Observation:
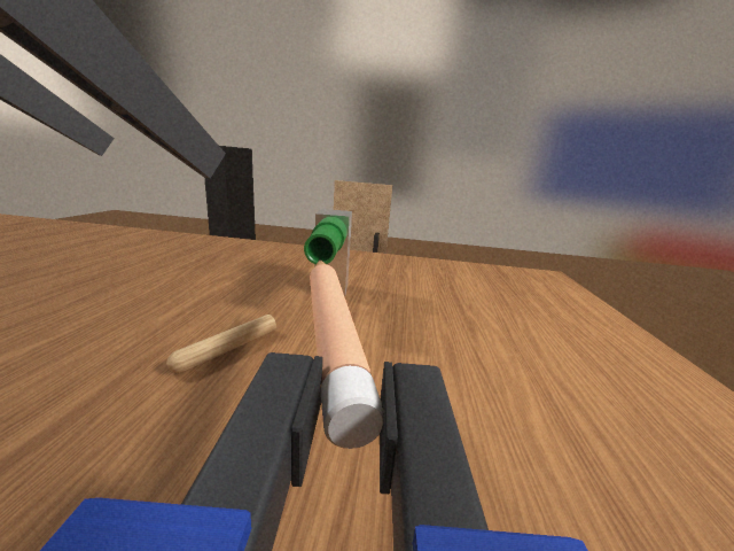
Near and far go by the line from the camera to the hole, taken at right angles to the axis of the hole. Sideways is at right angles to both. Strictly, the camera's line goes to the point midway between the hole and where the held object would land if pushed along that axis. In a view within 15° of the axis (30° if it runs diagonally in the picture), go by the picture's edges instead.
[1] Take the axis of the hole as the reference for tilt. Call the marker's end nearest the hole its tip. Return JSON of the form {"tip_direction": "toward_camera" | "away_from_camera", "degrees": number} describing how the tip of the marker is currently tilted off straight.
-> {"tip_direction": "away_from_camera", "degrees": 8}
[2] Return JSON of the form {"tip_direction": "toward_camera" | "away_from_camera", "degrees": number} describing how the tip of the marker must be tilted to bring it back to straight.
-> {"tip_direction": "toward_camera", "degrees": 8}
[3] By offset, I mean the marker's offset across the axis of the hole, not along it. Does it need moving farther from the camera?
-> No.
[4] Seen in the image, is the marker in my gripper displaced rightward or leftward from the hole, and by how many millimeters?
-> Rightward, 4 mm
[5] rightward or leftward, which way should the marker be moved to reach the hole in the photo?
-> leftward
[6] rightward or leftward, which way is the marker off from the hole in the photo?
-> rightward
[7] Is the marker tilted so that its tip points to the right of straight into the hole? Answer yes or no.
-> no
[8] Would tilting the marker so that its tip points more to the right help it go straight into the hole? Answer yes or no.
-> yes
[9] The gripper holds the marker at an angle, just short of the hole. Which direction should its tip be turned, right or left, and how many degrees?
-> Right, 10 degrees
